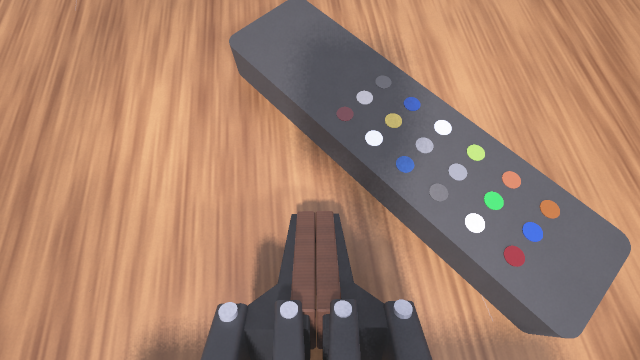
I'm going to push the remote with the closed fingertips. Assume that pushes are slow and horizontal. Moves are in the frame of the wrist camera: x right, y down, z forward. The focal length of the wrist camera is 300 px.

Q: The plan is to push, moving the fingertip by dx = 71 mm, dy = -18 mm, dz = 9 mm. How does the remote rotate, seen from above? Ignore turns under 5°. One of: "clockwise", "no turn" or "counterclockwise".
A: counterclockwise
